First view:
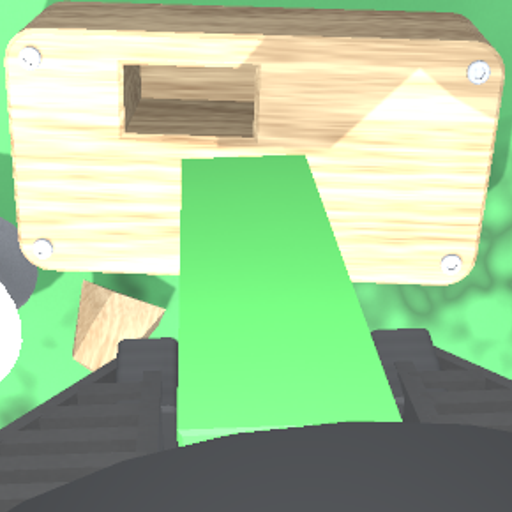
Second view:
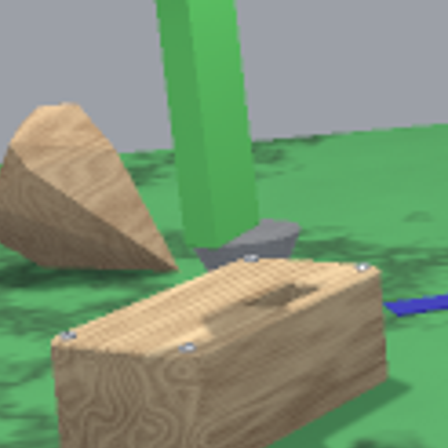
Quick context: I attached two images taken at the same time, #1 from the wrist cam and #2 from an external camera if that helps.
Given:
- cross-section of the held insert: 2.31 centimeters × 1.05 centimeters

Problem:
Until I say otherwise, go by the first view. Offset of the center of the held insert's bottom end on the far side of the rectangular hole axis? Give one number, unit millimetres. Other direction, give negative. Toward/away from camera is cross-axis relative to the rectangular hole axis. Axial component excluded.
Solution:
8
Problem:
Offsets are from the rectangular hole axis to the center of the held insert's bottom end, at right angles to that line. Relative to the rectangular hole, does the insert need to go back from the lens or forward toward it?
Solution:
Forward toward the lens, 8 mm.
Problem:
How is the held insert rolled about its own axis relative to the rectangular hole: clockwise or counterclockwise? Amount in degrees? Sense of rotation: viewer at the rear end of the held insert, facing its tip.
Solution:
Counterclockwise, 2.9 deg
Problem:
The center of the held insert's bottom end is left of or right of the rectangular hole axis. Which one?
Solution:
Right
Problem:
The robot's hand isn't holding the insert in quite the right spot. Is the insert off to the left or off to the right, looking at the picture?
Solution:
It's off to the right.
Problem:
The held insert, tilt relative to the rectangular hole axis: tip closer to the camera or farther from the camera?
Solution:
Farther
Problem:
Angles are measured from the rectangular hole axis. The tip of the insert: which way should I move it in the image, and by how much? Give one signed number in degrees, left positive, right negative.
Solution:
-4.1°
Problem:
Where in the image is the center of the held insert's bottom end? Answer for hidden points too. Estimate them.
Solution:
(243,183)
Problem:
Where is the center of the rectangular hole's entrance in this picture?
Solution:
(188,102)
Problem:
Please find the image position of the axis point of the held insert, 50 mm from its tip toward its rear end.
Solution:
(259,282)
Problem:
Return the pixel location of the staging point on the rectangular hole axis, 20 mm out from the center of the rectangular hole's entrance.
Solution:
(180,129)
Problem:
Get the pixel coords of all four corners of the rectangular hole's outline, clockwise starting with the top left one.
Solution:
(122,65), (255,69), (253,138), (124,134)
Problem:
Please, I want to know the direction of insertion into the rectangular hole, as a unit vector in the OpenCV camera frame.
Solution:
[0.05, -0.51, 0.86]
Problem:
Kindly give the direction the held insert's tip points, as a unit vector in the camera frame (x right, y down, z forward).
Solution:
[-0.02, -0.49, 0.87]
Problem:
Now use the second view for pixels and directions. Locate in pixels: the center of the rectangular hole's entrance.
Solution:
(282,293)
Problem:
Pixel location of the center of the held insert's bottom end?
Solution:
(223,236)
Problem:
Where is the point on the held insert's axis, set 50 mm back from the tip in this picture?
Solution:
(203,62)
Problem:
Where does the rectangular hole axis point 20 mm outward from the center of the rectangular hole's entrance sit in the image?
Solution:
(276,225)
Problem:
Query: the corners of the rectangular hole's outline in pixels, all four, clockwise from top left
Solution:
(235,304), (287,281), (327,284), (276,307)
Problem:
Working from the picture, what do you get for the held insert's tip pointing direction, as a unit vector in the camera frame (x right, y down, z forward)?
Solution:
[0.10, 0.97, 0.21]
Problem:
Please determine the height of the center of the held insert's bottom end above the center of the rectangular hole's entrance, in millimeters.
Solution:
19 mm
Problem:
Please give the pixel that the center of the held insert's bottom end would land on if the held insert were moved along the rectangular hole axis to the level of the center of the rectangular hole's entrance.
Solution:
(229,302)
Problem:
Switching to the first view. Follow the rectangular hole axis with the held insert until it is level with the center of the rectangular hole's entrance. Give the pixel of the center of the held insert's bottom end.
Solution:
(246,154)
